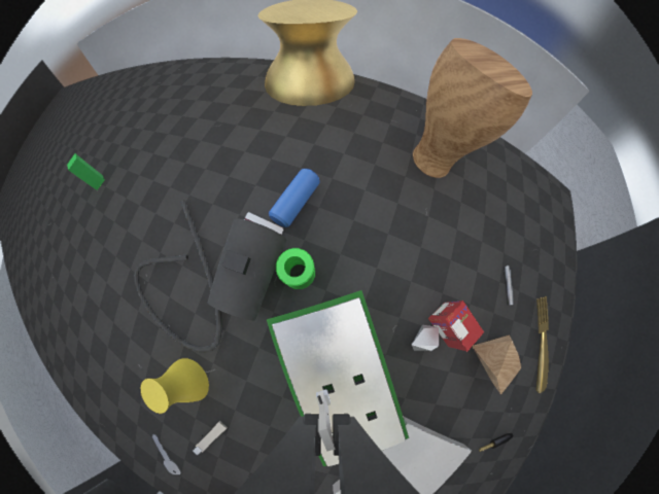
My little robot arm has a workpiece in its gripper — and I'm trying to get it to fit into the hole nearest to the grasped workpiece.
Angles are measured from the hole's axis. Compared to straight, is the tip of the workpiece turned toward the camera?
No
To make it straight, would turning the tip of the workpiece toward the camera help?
Yes
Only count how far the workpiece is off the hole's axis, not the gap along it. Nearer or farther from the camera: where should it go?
farther
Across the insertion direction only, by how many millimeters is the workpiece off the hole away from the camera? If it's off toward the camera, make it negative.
-2 mm
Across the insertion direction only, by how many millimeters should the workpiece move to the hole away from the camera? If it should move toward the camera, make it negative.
+2 mm
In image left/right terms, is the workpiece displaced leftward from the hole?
Yes
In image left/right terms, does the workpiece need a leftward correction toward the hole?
No
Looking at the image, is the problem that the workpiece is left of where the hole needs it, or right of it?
It's left of it.
